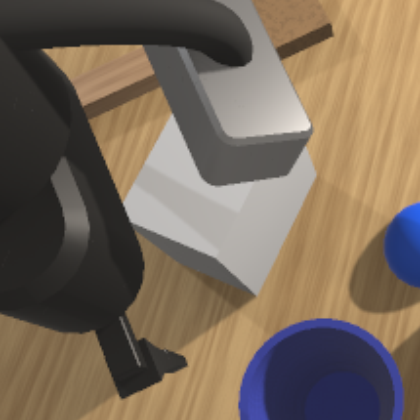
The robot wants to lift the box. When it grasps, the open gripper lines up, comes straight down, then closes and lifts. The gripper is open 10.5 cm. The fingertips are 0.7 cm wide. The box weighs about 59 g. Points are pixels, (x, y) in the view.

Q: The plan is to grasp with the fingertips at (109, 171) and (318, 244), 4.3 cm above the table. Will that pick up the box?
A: Yes
